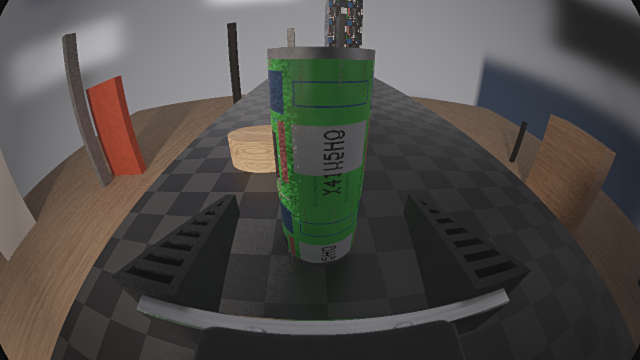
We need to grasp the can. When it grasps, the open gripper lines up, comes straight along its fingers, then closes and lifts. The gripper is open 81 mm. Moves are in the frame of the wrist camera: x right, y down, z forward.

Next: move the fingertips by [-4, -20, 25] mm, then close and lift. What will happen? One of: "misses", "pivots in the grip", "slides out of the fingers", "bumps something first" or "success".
success
